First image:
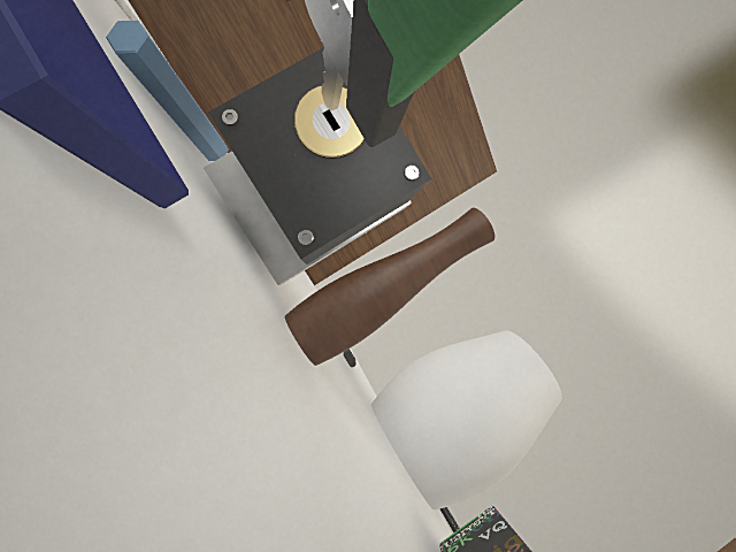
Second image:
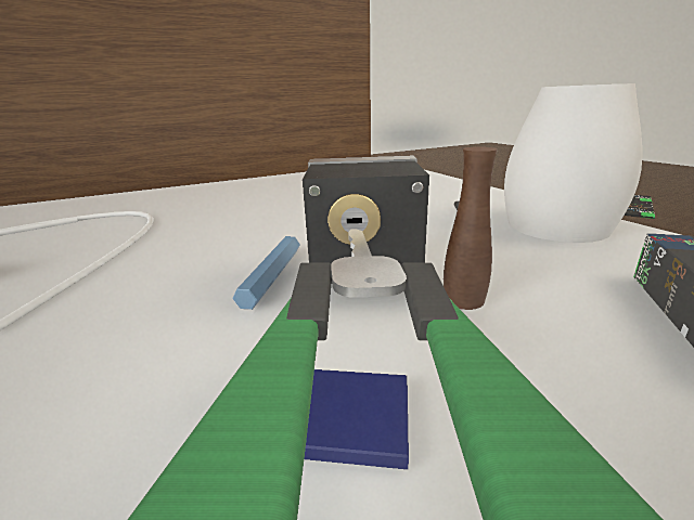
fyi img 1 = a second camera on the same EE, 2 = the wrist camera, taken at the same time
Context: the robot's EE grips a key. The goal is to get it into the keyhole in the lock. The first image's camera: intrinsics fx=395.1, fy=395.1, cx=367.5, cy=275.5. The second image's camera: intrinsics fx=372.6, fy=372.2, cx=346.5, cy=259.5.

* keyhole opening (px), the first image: [331, 120]
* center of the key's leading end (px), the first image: [328, 102]
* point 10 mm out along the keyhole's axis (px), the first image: [331, 107]
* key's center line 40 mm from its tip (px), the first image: [337, 33]
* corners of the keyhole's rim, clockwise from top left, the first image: [322, 113], [329, 109], [340, 127], [333, 131]
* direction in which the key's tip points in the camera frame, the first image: [-0.15, -0.06, 0.99]
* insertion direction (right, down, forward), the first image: [-0.10, 0.01, 0.99]
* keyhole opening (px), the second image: [354, 220]
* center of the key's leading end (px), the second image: [353, 231]
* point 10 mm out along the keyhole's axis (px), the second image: [354, 227]
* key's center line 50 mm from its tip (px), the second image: [369, 282]
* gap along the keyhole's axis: 13.3 mm
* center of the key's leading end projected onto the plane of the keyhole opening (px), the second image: [353, 222]
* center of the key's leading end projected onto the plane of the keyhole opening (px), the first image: [328, 120]
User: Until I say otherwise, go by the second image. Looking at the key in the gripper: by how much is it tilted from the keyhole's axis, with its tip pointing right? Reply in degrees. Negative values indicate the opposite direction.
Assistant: -5
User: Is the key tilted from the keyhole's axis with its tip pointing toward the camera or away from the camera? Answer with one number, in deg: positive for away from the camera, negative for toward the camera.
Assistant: 0
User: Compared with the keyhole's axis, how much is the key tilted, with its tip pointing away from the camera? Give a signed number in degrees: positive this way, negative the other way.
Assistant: 0
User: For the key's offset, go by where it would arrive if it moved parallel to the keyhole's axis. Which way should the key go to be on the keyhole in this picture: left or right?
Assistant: right
